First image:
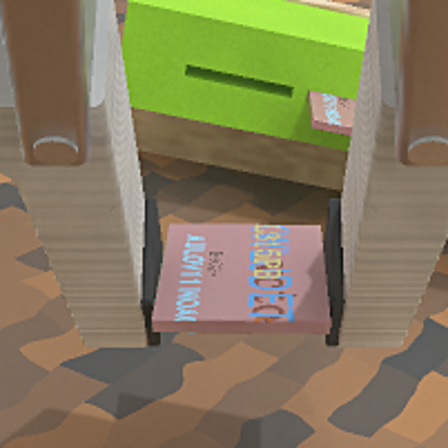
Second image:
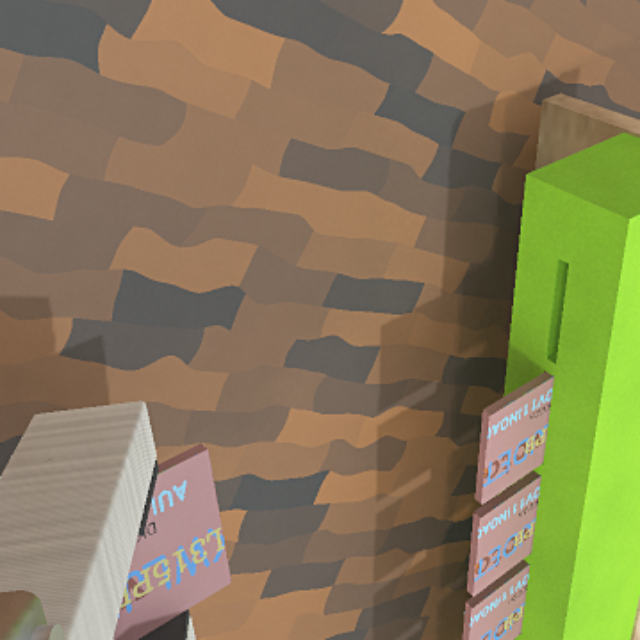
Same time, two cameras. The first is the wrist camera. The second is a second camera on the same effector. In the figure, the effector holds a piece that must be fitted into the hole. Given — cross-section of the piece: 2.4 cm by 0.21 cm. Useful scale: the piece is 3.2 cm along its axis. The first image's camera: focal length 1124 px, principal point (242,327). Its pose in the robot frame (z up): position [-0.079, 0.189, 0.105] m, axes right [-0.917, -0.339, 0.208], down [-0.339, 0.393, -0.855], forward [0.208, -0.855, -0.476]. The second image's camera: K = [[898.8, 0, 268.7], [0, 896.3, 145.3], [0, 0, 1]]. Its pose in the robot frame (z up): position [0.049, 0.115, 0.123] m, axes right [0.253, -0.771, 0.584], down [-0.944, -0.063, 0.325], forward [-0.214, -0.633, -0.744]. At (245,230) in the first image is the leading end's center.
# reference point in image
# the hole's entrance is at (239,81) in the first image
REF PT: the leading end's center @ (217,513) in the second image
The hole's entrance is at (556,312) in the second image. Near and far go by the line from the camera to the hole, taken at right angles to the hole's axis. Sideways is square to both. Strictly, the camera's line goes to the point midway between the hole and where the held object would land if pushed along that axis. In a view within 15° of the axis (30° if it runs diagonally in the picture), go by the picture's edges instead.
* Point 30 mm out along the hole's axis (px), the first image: (239,125)
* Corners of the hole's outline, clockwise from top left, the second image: (557,258), (569,263), (555,364), (545,357)
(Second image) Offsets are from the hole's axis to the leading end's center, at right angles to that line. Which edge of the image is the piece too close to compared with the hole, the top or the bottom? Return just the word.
bottom
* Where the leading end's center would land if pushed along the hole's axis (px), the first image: (244,78)
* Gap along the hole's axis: 8.24 cm
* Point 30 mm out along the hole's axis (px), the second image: (452,371)
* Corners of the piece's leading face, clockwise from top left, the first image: (169,223), (320,224), (320,236), (170,235)
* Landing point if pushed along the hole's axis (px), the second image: (559,318)
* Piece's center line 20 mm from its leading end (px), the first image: (242,286)
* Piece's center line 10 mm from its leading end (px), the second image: (160,545)
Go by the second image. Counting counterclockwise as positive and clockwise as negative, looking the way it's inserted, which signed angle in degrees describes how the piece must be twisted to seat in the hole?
-12°
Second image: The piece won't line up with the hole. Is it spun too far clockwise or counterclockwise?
It's spun 12° too far counterclockwise.
